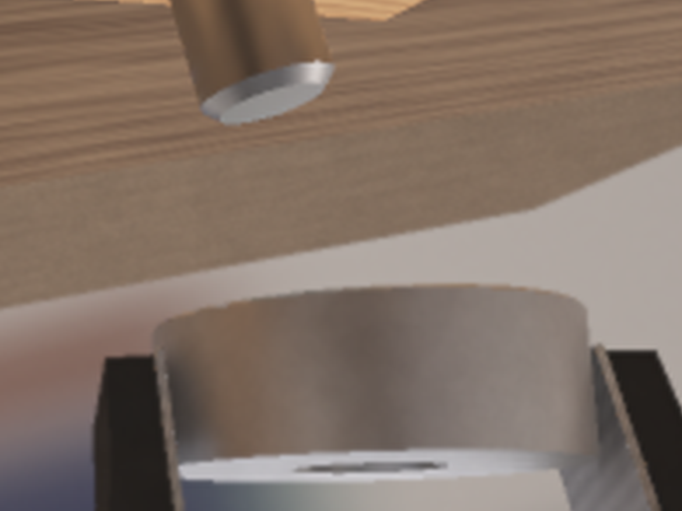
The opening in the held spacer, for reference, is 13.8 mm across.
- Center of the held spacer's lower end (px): (359, 324)
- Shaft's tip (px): (271, 104)
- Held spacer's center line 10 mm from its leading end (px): (366, 431)
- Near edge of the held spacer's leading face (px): (354, 286)
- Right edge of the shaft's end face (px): (323, 87)
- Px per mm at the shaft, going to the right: 10.6
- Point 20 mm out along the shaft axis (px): (329, 297)
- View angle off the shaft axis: 76.2 degrees
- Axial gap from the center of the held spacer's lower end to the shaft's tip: 0.0236 m
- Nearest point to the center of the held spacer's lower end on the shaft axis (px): (339, 333)
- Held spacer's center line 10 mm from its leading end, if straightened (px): (391, 428)
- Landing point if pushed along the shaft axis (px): (288, 89)

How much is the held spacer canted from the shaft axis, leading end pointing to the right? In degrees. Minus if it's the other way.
12.5

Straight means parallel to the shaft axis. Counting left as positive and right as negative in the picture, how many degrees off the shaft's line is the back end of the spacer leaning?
12.5°

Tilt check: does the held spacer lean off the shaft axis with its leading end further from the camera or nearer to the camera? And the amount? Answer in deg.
Further, 4.8 degrees

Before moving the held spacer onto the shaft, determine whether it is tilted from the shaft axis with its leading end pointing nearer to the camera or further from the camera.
Further
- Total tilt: 13.3 degrees
